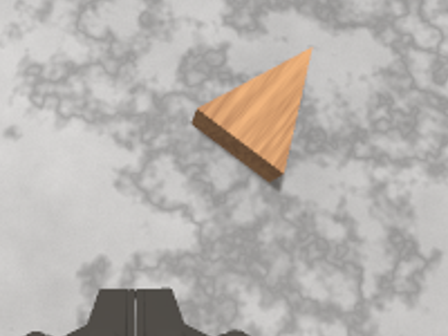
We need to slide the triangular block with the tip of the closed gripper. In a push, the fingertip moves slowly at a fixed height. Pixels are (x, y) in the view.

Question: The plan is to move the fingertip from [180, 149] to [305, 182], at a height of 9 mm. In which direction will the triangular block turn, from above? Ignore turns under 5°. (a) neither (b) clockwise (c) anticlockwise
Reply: c
